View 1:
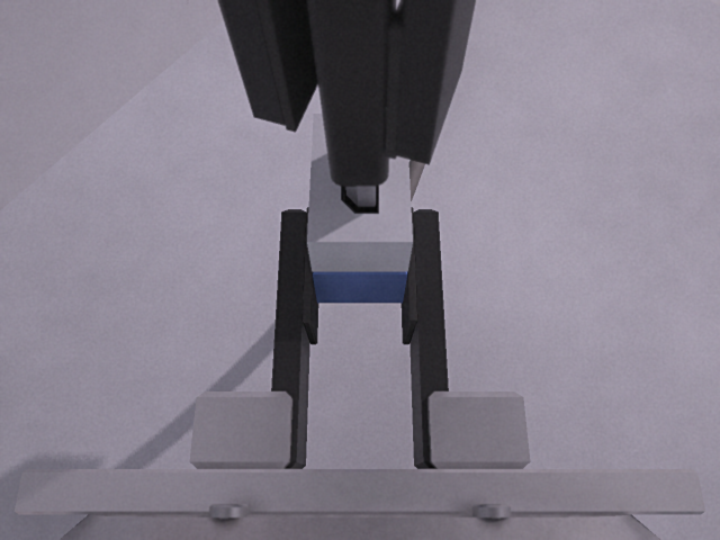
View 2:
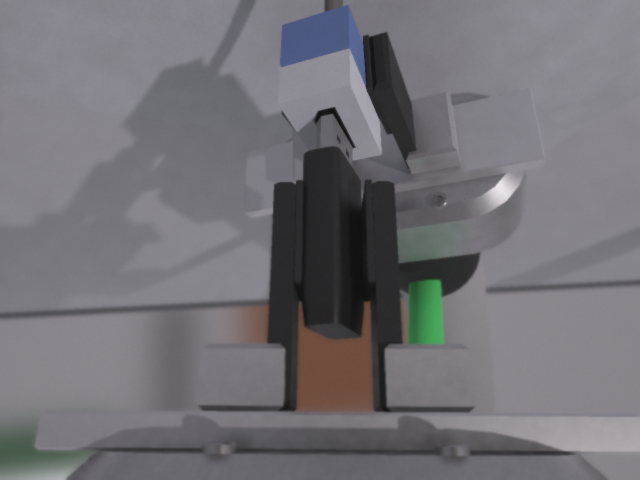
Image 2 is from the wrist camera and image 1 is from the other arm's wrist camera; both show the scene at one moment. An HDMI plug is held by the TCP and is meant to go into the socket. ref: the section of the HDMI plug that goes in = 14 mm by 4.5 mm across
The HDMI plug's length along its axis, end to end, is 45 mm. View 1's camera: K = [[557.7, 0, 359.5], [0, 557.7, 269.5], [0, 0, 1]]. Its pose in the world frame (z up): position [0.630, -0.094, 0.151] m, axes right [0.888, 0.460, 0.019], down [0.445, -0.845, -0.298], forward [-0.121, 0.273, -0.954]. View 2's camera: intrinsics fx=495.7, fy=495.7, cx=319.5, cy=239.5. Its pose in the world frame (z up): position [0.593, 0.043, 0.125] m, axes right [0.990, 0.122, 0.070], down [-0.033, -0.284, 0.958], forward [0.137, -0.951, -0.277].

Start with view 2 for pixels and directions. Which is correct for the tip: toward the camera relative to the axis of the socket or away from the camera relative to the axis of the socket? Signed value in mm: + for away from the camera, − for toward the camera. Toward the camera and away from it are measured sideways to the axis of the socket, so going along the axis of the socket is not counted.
-0.4
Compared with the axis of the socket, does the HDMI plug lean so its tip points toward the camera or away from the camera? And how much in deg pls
toward, 4°
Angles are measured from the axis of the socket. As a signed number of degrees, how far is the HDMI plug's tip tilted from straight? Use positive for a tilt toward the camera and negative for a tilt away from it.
+4°
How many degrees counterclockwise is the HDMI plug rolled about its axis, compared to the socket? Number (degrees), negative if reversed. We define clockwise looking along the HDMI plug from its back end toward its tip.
0
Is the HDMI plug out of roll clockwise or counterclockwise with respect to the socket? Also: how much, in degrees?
0°
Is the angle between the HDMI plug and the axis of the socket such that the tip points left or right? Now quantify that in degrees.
0°
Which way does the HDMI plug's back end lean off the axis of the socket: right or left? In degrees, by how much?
0°
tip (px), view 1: (360, 169)
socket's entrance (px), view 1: (359, 173)
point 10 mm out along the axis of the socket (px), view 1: (359, 131)
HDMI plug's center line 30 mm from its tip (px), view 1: (354, 18)
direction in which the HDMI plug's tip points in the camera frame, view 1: [0.02, 0.40, 0.92]
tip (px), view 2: (333, 132)
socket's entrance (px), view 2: (333, 131)
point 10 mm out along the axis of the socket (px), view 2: (333, 168)
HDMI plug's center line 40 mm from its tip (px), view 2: (334, 306)
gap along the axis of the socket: 0.6 mm
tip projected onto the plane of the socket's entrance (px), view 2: (333, 130)
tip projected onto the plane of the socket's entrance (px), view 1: (360, 171)
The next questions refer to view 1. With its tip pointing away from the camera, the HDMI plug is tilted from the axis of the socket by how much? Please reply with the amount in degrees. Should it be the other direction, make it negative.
4
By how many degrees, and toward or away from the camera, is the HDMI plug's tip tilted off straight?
4 degrees, away from the camera.
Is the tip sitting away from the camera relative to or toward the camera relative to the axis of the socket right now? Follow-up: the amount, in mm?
away, 0.4 mm
